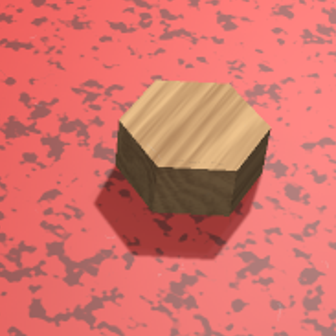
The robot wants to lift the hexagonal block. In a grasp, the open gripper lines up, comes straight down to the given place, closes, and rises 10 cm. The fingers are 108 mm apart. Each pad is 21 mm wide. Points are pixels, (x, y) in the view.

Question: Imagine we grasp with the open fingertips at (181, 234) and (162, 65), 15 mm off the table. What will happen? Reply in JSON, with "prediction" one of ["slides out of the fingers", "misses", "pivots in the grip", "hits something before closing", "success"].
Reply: {"prediction": "success"}
